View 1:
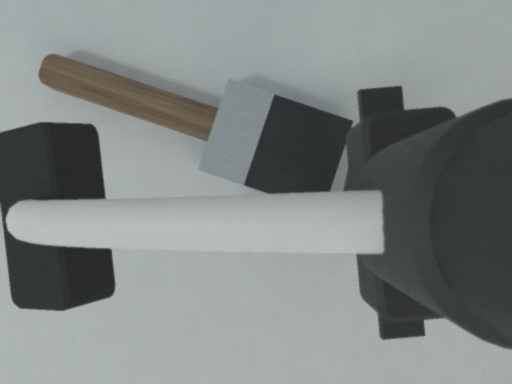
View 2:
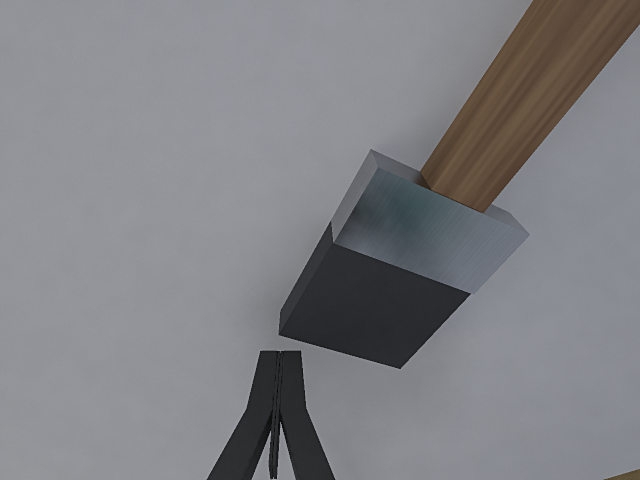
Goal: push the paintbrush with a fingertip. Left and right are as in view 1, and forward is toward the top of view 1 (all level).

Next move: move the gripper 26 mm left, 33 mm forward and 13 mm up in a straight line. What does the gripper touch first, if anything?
Nothing
